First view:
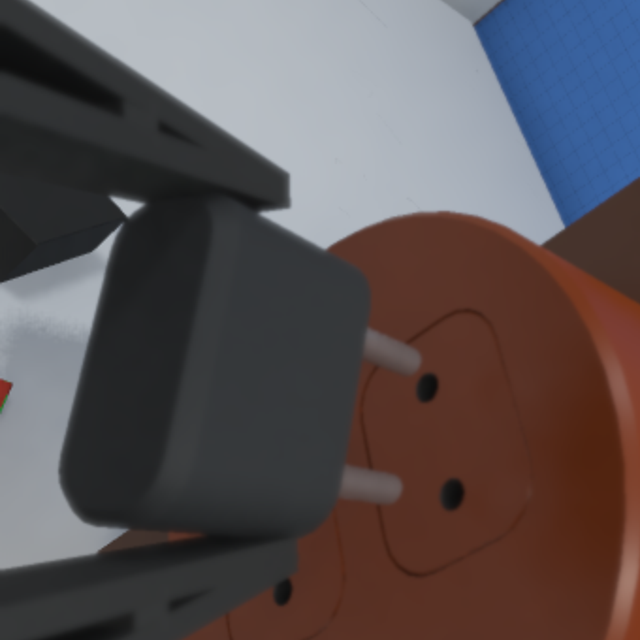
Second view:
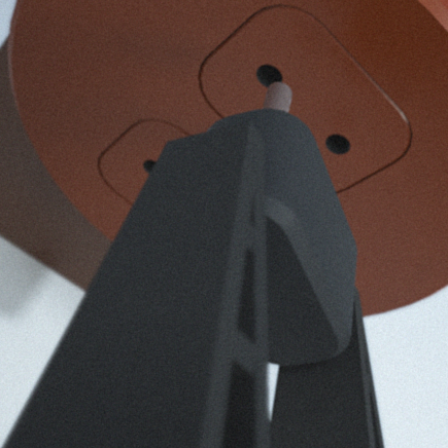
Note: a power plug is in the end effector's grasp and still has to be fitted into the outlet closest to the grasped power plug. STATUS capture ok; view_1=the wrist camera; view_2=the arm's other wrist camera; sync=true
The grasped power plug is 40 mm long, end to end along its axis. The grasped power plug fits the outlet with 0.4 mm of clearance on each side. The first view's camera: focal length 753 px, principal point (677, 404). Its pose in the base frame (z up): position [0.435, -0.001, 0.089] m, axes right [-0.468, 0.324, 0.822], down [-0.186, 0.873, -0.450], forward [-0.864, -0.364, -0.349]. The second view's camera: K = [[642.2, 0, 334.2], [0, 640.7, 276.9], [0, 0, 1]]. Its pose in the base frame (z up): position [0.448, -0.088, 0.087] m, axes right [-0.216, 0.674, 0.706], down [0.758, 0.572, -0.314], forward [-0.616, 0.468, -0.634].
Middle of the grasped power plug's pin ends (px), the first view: (401, 425)
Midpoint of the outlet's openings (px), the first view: (439, 439)
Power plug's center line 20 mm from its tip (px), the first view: (293, 393)
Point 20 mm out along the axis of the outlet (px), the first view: (329, 417)
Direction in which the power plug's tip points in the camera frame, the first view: [0.32, 0.22, 0.92]
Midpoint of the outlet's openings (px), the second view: (304, 111)
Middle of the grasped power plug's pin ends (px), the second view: (298, 137)
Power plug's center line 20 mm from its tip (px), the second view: (284, 207)
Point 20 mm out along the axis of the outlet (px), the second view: (276, 180)
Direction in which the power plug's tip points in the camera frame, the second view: [0.08, -0.72, 0.69]
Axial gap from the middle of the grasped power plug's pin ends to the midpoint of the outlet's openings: 9.1 mm
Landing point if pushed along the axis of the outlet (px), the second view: (310, 107)
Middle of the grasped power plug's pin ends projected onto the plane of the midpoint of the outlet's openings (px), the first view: (446, 434)

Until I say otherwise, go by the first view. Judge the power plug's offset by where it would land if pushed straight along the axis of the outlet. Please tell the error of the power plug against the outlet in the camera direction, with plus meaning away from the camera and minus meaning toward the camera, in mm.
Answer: -1.3 mm

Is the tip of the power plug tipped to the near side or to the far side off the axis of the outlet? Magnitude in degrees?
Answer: 9° to the far side

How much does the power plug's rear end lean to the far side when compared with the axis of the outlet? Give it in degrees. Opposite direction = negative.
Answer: -9

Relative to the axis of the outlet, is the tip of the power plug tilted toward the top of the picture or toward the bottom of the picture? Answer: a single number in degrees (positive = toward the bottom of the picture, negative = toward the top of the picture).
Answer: 3

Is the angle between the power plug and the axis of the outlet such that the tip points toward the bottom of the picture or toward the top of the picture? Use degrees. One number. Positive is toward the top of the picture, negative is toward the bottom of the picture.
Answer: -3

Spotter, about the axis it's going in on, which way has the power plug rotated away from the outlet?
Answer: Clockwise
